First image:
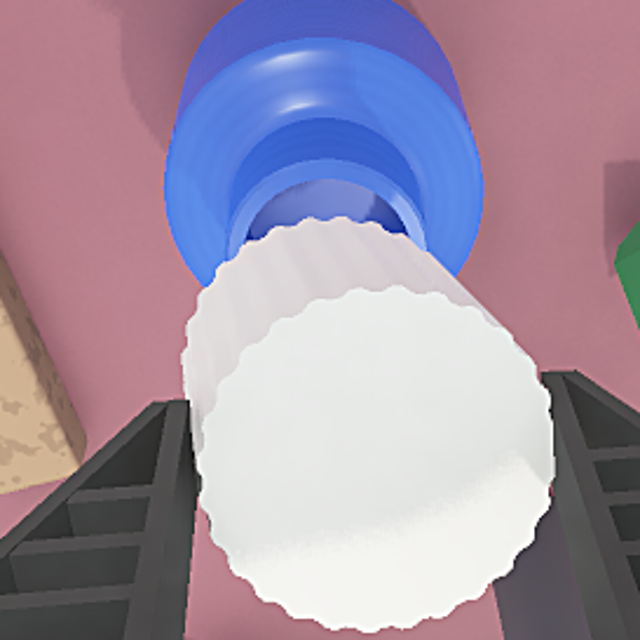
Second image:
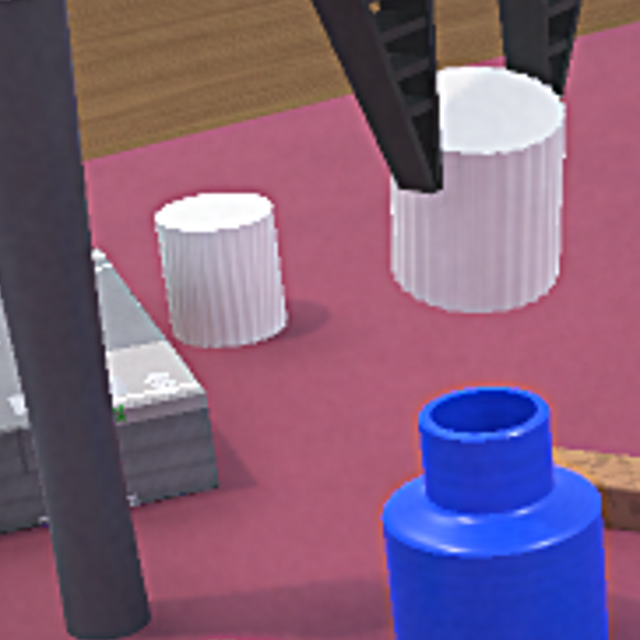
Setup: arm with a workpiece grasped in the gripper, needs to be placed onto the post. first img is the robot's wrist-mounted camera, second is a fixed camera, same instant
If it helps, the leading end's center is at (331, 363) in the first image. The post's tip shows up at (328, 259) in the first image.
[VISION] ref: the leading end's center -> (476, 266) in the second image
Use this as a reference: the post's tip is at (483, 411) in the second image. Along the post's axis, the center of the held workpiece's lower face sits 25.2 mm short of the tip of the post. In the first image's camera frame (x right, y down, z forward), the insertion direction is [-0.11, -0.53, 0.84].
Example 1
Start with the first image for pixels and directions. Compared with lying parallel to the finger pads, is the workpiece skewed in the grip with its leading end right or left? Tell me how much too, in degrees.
left, 8°
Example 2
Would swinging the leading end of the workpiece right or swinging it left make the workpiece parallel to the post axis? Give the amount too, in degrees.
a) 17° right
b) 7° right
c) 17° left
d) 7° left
b
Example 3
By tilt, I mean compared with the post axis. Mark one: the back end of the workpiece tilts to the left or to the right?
right
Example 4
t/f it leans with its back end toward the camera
true
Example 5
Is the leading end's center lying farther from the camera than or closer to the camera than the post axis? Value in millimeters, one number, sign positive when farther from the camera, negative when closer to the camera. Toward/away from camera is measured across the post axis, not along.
-0.9
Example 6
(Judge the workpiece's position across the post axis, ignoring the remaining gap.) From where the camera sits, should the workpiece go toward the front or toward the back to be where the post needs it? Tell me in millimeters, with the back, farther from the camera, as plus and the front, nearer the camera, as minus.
+0.9 mm
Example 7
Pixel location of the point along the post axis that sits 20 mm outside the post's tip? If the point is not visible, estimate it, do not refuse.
(331, 345)
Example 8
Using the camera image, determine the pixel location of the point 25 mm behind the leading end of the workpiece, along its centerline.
(376, 453)
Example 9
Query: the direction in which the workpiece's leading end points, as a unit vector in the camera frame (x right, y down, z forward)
[-0.24, -0.33, 0.91]
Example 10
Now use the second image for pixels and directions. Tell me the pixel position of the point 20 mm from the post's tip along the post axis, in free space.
(474, 296)
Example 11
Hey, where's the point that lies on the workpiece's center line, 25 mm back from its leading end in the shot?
(477, 126)
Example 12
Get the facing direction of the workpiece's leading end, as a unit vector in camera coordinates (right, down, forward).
[-0.05, 0.73, 0.68]
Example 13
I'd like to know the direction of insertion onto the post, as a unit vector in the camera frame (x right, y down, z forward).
[0.05, 0.86, 0.51]
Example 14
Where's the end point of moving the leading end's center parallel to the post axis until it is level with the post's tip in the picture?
(488, 412)
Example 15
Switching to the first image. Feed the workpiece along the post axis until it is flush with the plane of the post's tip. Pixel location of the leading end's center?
(327, 251)
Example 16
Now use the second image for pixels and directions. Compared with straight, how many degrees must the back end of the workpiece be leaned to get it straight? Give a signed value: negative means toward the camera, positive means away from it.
+13°
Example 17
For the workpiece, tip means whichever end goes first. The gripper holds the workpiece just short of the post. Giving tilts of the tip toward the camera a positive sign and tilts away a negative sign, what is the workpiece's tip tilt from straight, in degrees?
-13°
